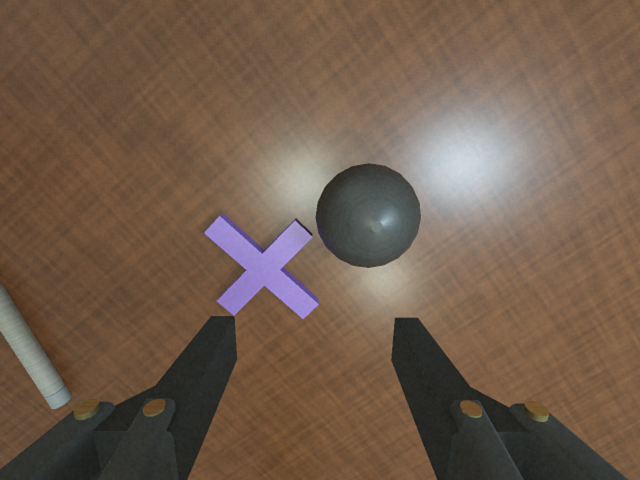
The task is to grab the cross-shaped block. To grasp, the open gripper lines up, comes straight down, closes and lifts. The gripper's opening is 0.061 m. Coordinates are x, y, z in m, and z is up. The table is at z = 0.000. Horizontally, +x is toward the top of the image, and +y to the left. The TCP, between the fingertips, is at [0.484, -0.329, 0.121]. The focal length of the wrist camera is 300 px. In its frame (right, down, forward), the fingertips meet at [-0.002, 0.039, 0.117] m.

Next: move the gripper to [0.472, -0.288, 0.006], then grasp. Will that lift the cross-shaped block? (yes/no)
yes
